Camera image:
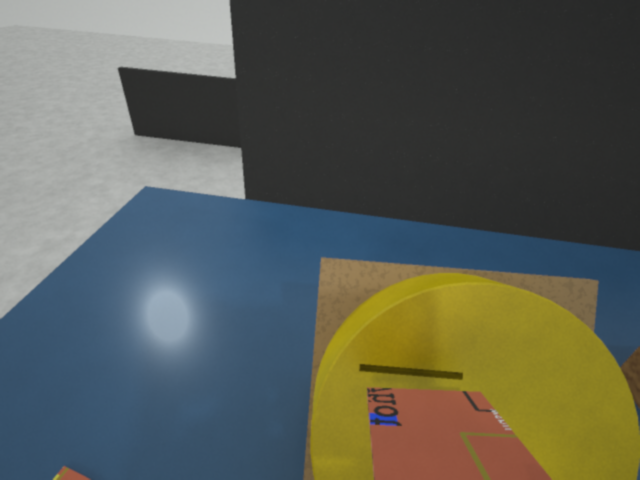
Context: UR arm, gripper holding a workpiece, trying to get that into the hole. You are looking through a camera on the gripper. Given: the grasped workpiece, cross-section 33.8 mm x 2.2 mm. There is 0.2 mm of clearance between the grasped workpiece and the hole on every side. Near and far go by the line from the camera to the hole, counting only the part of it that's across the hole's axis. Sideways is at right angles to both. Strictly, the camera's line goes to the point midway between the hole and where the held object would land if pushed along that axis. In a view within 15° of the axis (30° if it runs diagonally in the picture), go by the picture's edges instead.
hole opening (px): (411, 371)
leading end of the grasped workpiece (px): (422, 392)
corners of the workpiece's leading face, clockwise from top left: (366, 386), (480, 391), (480, 398), (366, 393)
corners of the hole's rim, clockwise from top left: (359, 363), (463, 372), (462, 380), (359, 371)
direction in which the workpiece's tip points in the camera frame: [0.09, 0.00, 1.00]
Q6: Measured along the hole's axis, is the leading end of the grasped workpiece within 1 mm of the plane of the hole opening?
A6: no
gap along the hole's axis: 9.6 mm
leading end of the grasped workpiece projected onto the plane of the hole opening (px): (415, 380)
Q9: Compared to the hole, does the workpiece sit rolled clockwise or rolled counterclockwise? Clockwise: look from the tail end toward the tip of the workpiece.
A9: counterclockwise
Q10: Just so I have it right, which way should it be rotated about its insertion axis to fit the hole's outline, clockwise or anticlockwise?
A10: Clockwise
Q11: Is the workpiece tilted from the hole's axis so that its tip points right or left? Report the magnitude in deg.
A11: 3.1 degrees right
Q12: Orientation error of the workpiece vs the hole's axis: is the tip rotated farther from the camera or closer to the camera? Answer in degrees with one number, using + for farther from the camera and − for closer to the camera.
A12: 2.7
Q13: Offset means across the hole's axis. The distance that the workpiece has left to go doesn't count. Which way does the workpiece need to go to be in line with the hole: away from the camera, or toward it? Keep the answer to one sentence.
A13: It needs to go toward the camera.
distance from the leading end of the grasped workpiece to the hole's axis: 3.1 mm
